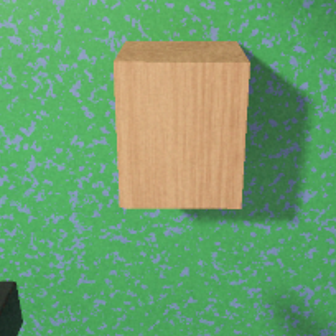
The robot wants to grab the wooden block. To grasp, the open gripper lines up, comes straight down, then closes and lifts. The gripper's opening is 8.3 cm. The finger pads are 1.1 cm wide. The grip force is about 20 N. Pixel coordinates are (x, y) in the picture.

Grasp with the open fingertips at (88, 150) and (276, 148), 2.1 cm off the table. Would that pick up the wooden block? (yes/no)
yes
